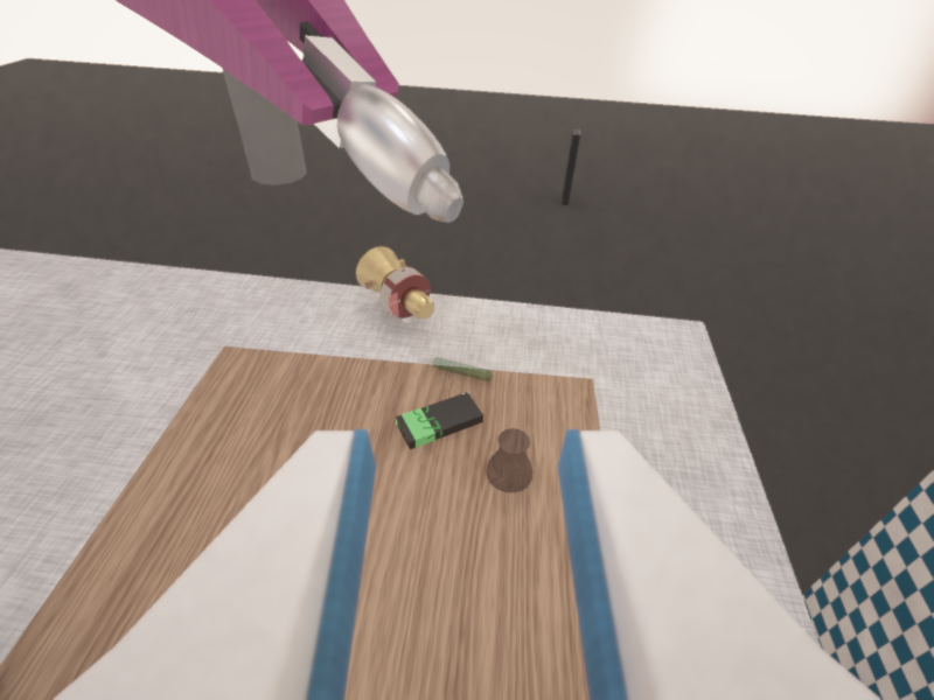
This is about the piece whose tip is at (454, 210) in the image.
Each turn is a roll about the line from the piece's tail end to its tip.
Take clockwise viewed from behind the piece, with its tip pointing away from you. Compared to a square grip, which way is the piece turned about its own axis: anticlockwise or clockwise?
anticlockwise
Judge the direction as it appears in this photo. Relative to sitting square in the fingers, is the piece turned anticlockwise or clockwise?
clockwise
